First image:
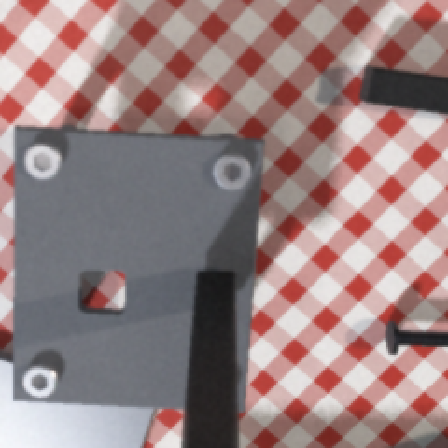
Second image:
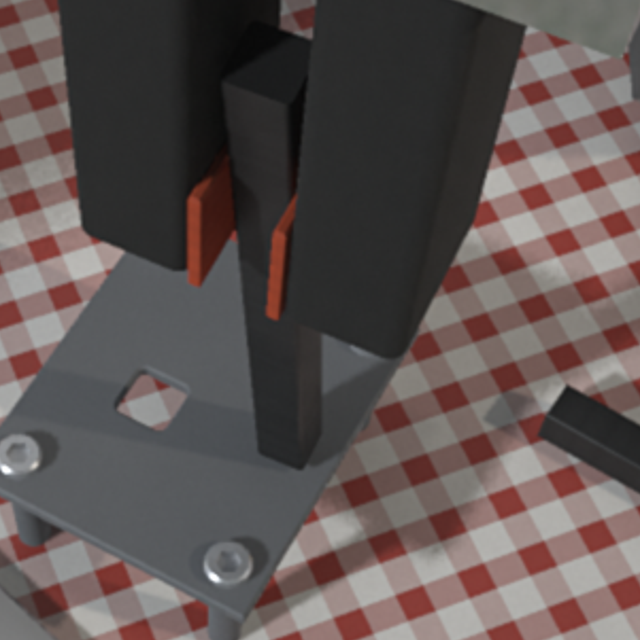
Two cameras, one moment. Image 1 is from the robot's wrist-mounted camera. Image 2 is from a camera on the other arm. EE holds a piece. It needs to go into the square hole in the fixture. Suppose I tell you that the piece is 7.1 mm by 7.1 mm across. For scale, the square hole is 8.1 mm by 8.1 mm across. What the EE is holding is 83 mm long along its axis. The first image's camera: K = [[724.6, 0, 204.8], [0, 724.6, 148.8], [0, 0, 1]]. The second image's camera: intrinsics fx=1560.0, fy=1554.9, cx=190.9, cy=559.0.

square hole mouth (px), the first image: [102, 291]
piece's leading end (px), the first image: [216, 288]
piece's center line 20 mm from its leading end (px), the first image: [213, 352]
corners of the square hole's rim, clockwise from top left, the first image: [81, 269], [125, 272], [124, 313], [80, 311]
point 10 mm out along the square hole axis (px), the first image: [94, 314]
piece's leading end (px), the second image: [290, 441]
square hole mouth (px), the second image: [151, 398]
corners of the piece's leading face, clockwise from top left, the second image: [277, 410], [324, 429], [302, 472], [255, 452]
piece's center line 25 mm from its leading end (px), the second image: [285, 359]
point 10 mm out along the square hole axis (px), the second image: [150, 360]
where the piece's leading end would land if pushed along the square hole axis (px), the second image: [289, 447]
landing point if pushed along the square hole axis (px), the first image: [216, 284]

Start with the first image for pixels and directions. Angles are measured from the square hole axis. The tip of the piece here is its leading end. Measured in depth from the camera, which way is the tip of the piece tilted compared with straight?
Toward the camera

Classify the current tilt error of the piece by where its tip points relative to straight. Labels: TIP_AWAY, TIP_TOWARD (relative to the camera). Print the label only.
TIP_TOWARD

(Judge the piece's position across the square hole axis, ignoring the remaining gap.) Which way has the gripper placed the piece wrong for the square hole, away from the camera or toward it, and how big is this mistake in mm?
Toward the camera, 5 mm.

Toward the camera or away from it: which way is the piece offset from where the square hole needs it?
Toward

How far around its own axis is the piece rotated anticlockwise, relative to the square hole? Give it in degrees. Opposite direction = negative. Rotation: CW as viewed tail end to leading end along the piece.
3

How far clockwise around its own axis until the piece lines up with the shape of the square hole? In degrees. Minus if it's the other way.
3

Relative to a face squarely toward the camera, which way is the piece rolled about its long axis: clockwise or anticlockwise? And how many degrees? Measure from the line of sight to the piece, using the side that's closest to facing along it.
anticlockwise, 2°
